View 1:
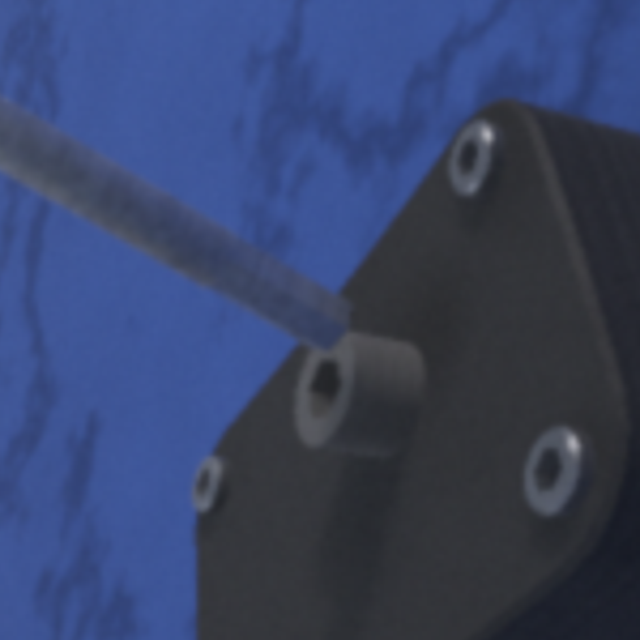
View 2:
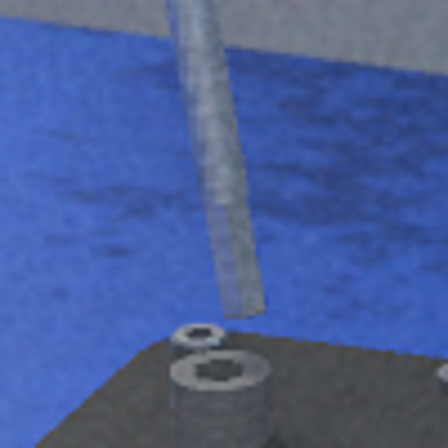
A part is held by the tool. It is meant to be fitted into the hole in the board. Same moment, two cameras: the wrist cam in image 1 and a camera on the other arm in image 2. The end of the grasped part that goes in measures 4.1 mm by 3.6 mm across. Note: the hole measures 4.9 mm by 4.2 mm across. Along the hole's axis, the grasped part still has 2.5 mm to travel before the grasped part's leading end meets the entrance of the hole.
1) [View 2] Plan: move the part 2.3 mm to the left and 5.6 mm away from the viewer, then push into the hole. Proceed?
Not yet. That move goes the wrong way. Tilt the part's rear end 8° to the right and 14° toward the viewer, pivoting on its tip. Twist it 9° anticlockwise, as seen from its rear end. Shift the part 2.3 mm to the left and 5.6 mm toward the viewer. Then push it straight in.
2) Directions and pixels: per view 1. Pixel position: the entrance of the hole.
[324, 387]
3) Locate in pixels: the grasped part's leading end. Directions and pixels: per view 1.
[336, 328]
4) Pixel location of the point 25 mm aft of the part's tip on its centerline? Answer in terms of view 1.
[28, 149]
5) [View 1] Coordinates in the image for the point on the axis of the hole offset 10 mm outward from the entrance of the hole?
[199, 363]
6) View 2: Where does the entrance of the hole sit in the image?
[220, 369]
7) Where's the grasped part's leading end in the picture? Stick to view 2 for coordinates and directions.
[246, 315]
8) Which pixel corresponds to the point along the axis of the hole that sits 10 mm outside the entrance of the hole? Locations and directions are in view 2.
[216, 259]
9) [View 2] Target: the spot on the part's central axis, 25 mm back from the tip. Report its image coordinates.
[195, 26]
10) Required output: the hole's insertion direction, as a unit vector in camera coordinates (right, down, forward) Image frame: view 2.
[-0.01, 0.94, 0.35]
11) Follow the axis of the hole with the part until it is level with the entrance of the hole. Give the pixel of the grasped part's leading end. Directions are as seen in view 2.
[247, 342]
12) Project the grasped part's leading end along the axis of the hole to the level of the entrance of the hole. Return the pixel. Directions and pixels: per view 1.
[367, 334]
